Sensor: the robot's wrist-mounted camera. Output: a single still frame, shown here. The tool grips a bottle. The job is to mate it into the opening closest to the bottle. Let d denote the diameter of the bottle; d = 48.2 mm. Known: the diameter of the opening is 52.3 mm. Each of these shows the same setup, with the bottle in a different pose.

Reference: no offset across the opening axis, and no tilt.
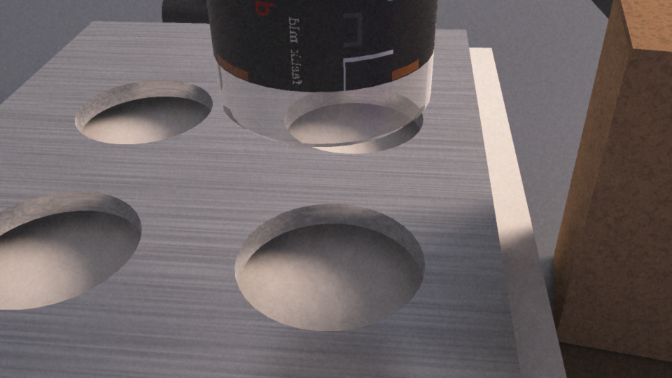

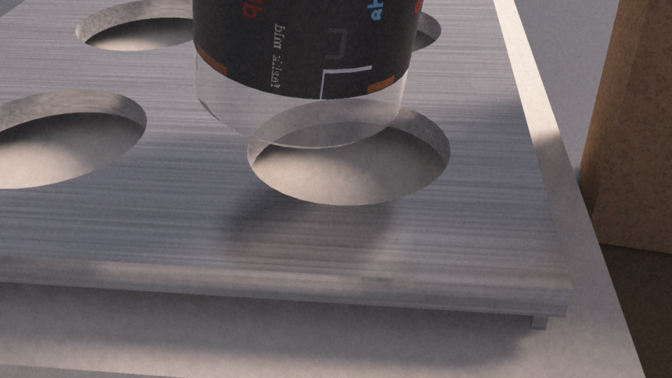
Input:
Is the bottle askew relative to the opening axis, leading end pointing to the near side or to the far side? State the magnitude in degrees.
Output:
far side, 4.4 degrees

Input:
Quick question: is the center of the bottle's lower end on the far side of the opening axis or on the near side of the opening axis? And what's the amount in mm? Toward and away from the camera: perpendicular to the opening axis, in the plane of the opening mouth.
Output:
near side, 5.3 mm
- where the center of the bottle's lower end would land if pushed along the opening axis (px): [301, 157]

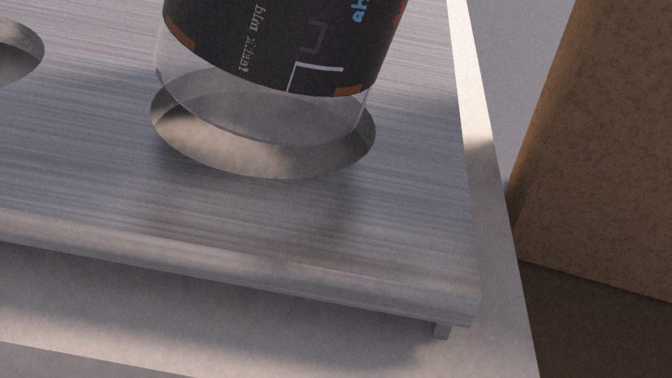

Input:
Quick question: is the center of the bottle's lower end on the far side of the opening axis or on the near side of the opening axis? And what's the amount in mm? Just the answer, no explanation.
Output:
far side, 1.1 mm
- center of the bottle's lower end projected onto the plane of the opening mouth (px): [256, 111]

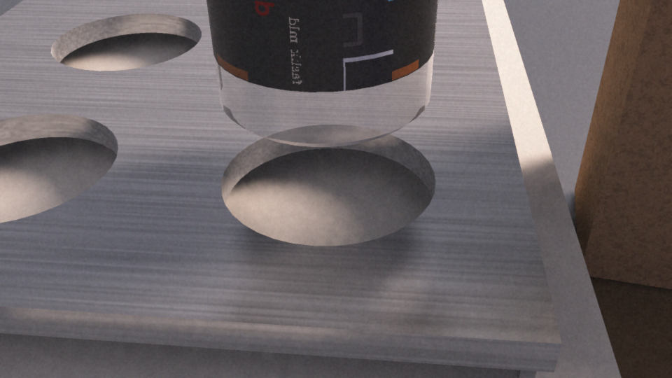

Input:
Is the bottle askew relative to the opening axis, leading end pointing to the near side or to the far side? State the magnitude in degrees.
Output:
0.0 degrees

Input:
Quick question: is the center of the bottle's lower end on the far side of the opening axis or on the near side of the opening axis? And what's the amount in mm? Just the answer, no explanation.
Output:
far side, 3.5 mm
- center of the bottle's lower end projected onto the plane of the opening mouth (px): [327, 169]

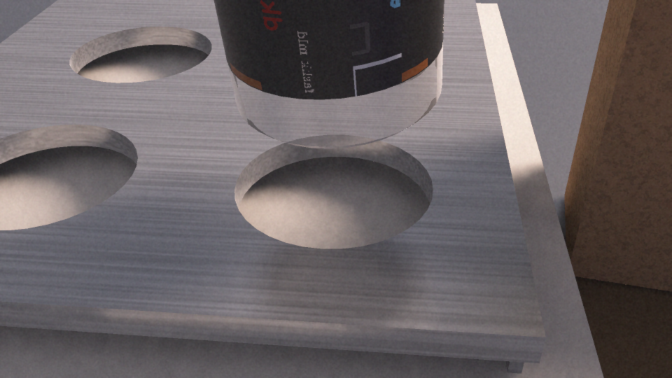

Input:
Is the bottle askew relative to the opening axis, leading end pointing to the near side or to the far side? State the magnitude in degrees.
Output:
far side, 4.8 degrees

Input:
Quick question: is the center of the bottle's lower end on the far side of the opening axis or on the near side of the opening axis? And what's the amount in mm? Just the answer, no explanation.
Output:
near side, 2.7 mm
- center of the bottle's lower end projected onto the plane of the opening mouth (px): [340, 190]

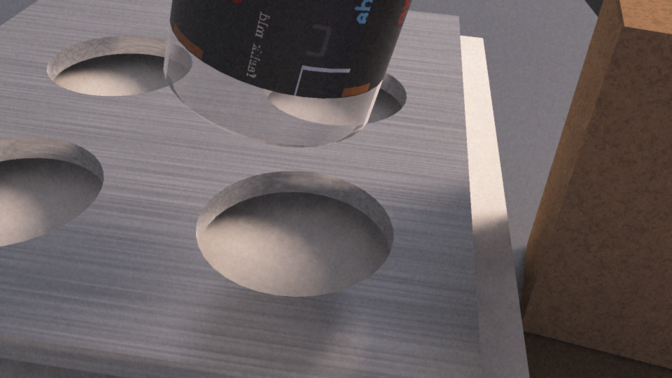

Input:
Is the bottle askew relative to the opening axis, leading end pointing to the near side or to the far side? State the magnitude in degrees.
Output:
far side, 1.9 degrees

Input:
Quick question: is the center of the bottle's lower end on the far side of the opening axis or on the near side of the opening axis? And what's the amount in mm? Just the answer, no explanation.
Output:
far side, 1.5 mm
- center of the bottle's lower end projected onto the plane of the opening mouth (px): [267, 222]

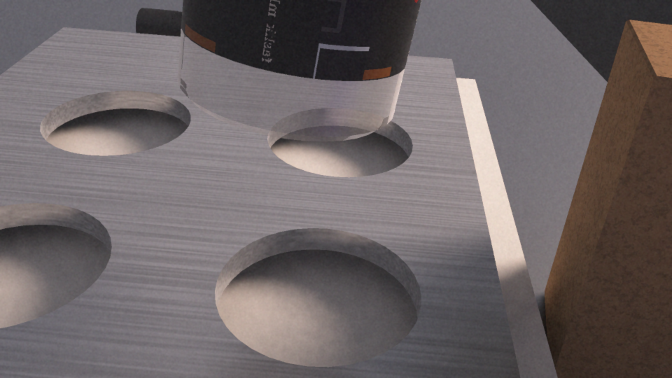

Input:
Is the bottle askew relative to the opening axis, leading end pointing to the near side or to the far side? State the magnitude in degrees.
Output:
near side, 4.6 degrees

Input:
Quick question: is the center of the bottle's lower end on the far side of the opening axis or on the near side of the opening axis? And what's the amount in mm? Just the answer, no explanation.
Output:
far side, 7.5 mm
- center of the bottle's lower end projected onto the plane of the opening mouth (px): [283, 268]

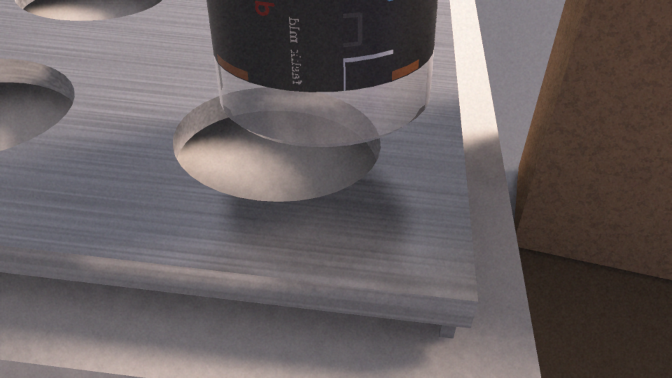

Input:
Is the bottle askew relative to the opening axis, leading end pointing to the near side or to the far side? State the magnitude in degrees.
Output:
near side, 2.4 degrees

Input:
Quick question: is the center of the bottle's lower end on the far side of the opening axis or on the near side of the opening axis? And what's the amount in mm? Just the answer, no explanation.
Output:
near side, 6.8 mm
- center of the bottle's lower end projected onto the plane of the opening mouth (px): [322, 153]
